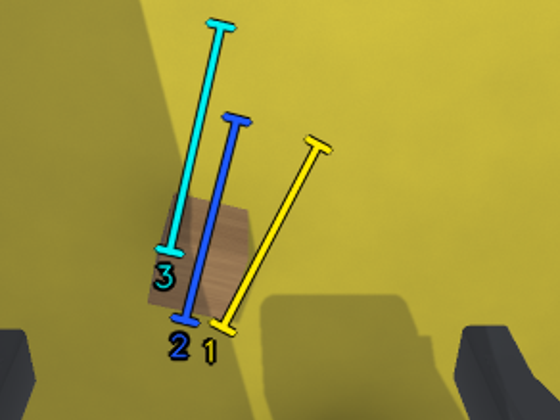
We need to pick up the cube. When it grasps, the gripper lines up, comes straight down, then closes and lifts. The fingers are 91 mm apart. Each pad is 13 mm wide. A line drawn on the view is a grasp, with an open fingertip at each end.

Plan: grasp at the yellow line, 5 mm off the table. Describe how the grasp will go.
A finger catches its edge, and pushes it aside.
